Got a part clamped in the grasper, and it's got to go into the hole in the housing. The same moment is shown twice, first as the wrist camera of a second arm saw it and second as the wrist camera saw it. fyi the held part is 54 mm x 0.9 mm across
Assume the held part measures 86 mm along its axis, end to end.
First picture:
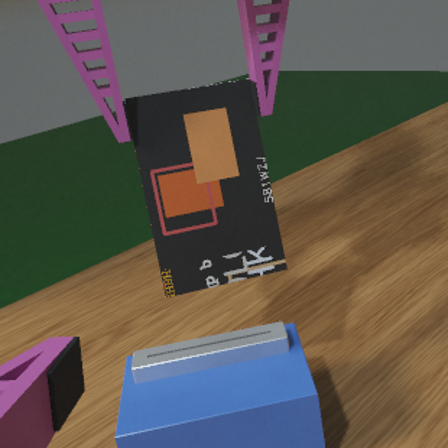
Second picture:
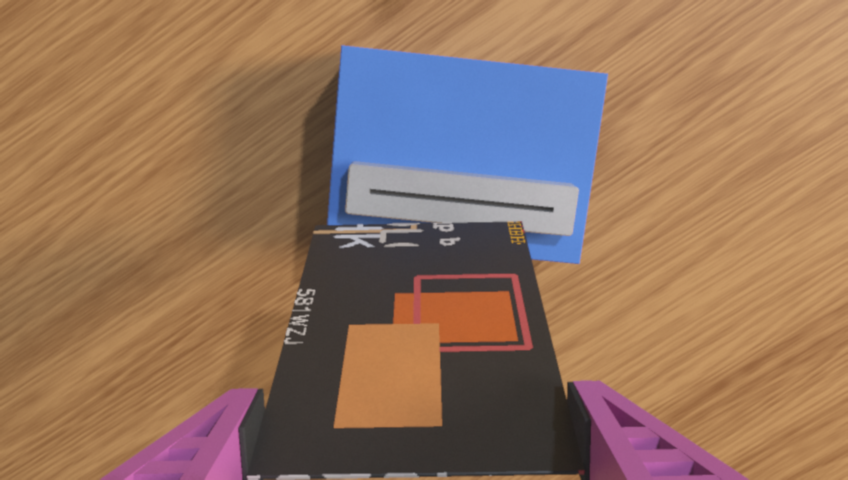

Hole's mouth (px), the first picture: (209, 343)
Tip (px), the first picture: (227, 283)
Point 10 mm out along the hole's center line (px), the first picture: (206, 324)
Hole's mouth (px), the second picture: (461, 200)
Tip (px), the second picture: (418, 224)
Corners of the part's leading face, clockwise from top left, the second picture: (320, 224), (516, 220), (516, 223), (321, 227)
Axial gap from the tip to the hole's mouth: 25.6 mm
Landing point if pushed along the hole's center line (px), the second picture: (418, 207)
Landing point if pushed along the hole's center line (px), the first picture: (237, 334)
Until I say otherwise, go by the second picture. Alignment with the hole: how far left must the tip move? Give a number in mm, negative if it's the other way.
-12.7
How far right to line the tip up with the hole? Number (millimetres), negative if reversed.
12.7
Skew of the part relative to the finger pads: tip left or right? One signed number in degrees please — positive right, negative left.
1
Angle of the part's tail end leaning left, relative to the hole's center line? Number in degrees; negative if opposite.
0
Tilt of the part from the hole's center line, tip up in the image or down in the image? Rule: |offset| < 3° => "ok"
Up
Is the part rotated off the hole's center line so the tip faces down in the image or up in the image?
Up
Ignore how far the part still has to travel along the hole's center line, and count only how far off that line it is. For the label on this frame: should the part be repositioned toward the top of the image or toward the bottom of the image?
Top
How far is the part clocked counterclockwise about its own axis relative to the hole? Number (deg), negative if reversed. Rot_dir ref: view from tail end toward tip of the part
7
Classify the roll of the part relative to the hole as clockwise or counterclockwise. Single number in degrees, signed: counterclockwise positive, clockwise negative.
7
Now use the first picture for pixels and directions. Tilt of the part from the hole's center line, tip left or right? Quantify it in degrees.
1° right
